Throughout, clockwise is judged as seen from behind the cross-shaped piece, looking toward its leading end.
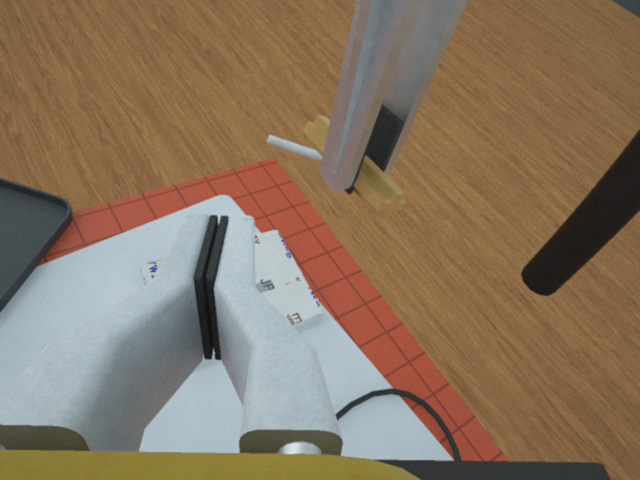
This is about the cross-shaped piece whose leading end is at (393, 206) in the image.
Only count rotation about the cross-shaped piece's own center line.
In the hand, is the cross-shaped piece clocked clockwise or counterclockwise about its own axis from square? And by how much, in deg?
counterclockwise, 17.3°
